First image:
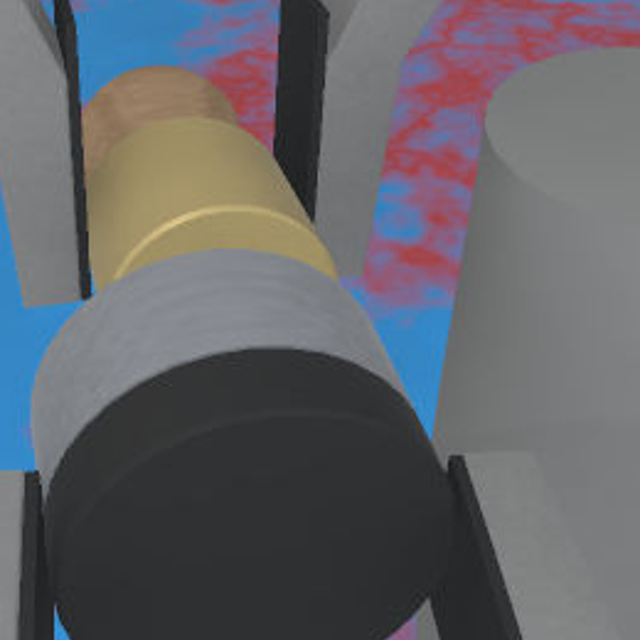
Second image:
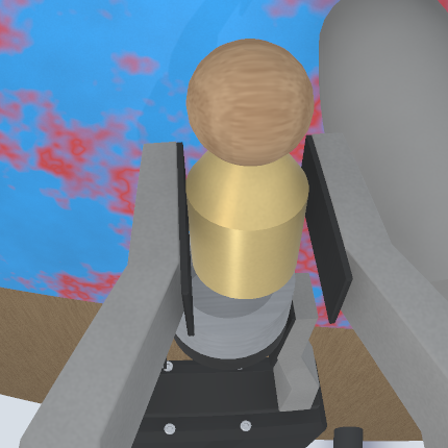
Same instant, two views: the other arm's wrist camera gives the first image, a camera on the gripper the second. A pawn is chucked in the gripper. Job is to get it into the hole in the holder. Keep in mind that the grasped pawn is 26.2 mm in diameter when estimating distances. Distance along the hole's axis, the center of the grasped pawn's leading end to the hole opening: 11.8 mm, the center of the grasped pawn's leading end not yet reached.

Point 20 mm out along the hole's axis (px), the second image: (228, 229)
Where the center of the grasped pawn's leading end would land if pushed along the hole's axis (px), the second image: (243, 281)
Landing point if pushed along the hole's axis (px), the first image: (247, 380)
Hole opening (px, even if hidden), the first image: (209, 401)
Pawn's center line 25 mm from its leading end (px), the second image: (247, 183)

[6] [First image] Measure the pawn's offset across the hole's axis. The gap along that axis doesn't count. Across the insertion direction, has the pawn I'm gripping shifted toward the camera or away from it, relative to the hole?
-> It has shifted toward the camera.
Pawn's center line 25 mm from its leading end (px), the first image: (185, 211)

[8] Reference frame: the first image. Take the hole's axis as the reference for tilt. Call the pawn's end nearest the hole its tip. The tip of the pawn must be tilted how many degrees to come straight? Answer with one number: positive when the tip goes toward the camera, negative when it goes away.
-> -3°

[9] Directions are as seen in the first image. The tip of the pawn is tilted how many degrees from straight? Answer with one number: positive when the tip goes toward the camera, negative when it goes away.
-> +3°
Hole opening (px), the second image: (228, 274)
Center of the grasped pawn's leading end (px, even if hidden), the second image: (244, 256)
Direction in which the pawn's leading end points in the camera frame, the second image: [0.01, 0.70, 0.72]
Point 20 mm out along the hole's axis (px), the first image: (176, 293)
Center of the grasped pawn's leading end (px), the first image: (224, 314)

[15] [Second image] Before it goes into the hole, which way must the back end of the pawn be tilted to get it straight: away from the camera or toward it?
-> The back end must be tilted 3° toward the camera.

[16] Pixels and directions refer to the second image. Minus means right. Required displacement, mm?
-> 4 mm

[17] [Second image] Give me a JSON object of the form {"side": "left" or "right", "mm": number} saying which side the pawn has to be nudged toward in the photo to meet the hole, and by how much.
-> {"side": "left", "mm": 4}
